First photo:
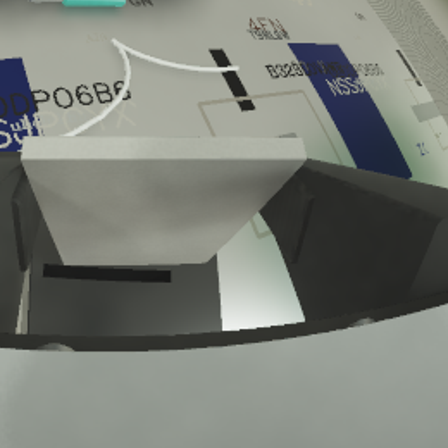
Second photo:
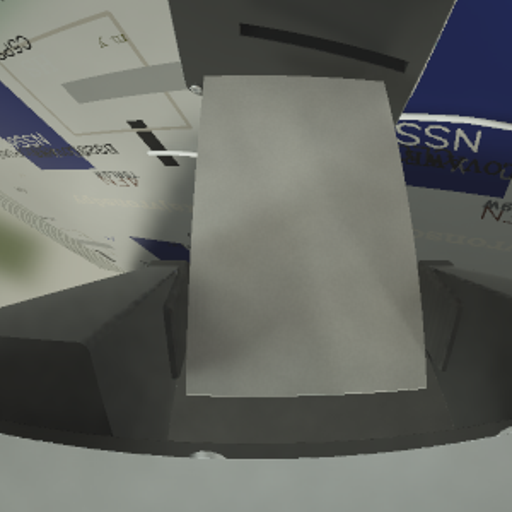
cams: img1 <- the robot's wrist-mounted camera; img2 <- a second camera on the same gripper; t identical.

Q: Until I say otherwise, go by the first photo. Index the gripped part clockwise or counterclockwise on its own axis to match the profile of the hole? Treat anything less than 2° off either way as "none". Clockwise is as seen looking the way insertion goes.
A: none
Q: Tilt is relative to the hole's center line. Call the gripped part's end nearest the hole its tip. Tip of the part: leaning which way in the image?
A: Right
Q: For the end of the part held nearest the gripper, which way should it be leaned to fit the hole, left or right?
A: right
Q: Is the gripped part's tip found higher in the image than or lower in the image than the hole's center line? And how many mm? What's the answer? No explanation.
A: higher, 3 mm
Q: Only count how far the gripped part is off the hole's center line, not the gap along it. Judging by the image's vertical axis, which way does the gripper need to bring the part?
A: Down
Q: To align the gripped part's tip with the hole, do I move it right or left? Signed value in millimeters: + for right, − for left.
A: -6
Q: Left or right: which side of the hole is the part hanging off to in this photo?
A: right
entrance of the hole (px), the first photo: (110, 274)
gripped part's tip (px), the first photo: (135, 259)
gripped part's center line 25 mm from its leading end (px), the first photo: (141, 241)
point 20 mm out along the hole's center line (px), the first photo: (125, 264)
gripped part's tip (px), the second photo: (295, 80)
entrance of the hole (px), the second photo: (323, 45)
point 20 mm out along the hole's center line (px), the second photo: (312, 88)
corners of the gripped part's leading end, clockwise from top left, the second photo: (204, 75), (383, 81), (379, 91), (205, 86)
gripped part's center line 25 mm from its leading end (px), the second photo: (300, 148)
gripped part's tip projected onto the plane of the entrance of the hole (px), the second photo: (305, 48)
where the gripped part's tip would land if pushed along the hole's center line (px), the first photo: (123, 267)
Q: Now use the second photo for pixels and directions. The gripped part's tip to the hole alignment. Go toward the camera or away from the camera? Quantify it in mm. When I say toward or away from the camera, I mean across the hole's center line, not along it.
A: toward, 4 mm
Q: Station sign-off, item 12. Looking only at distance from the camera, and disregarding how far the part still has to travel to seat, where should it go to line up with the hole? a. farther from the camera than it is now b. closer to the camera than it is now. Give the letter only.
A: b
